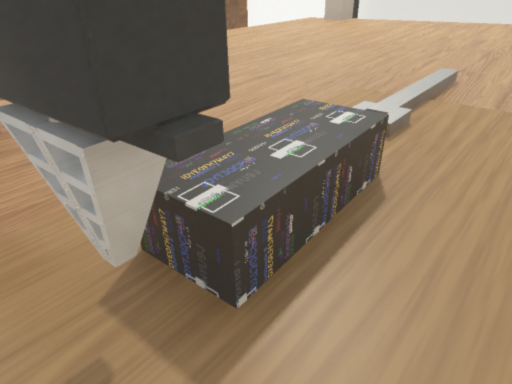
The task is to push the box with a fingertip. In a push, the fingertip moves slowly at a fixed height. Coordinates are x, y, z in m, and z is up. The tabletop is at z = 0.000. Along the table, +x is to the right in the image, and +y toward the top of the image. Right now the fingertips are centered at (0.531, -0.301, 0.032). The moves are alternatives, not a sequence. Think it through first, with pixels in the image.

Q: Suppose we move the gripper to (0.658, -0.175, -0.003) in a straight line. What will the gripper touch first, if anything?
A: Path of the gripper's tip: (119, 256) to (358, 178)
Height above the table: 0.032 m to -0.003 m
After 0.022 m, a finger hits the box at (186, 202).
Answer: The box

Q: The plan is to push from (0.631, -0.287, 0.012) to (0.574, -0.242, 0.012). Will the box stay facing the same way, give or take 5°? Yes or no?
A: Center of mass: (279, 174)
Path: (362, 266) to (239, 213)
Looking along the push, its line passes 0.034 m left of the center of mass.
Pushing on the left turns it clockwise.
Answer: No

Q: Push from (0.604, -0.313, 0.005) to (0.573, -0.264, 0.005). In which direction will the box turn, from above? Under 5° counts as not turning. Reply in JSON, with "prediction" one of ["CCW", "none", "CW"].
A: Center of mass: (279, 174)
Path: (308, 326) to (235, 248)
Looking along the push, its line passes 0.046 m left of the center of mass.
Pushing on the left turns it clockwise.
Answer: {"prediction": "CW"}

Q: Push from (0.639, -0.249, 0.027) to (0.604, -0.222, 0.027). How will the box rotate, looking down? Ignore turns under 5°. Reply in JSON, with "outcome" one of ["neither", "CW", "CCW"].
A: Center of mass: (279, 174)
Path: (364, 192) to (291, 169)
The line of the push goes through the center of mass.
That leaves almost no lever to turn it.
Answer: {"outcome": "neither"}

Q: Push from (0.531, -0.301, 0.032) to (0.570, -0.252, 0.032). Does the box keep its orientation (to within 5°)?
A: Center of mass: (279, 174)
Path: (119, 256) to (229, 190)
The line of the push goes through the center of mass.
That leaves almost no lever to turn it.
Answer: Yes.

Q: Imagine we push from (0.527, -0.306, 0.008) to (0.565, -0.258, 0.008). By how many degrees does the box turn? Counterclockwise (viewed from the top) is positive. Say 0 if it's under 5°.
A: Center of mass: (279, 174)
Path: (116, 310) to (220, 236)
The line of the push goes through the center of mass.
That leaves almost no lever to turn it.
Answer: 0

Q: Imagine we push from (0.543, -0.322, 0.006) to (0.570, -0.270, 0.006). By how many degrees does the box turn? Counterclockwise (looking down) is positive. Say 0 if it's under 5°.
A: Center of mass: (279, 174)
Path: (147, 346) to (228, 254)
The line of the push goes through the center of mass.
That leaves almost no lever to turn it.
Answer: 0
